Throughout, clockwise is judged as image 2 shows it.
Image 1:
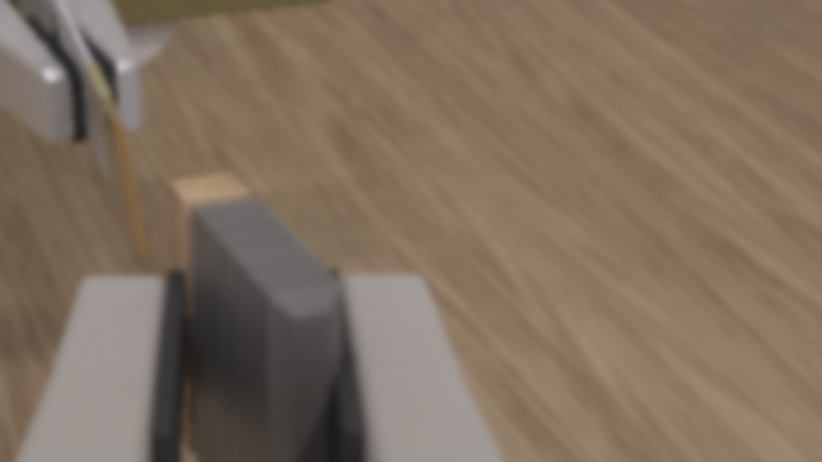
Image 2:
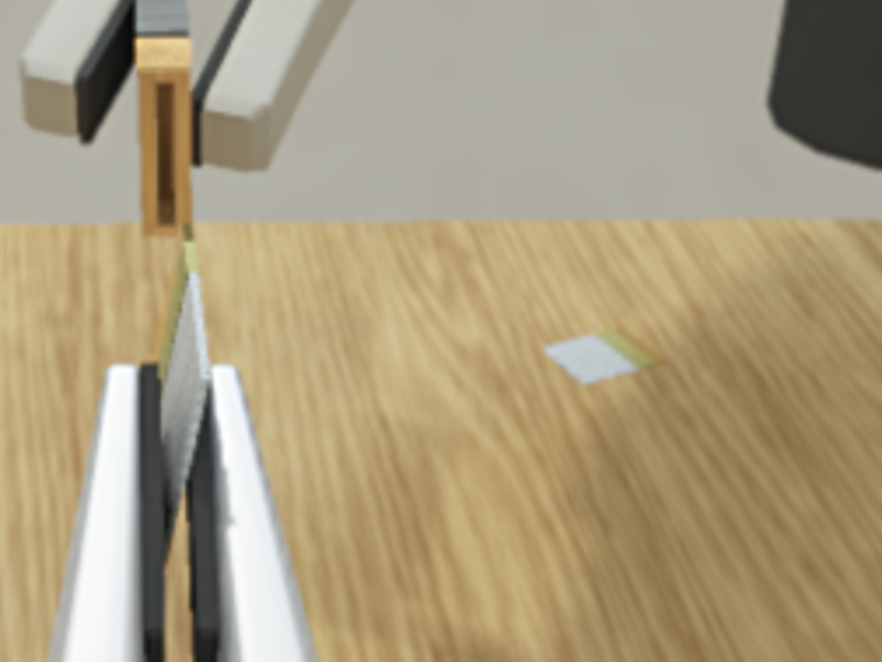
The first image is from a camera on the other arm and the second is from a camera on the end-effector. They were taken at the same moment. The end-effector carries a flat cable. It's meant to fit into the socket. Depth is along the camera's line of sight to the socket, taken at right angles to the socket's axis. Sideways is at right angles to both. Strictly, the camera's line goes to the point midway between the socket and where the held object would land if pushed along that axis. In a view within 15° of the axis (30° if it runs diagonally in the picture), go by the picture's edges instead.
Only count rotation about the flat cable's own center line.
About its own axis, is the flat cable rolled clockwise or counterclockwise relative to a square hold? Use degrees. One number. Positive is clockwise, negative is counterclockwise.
10
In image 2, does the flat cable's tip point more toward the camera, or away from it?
Away
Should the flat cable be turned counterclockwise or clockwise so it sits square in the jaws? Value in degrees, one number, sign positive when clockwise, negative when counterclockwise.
-10
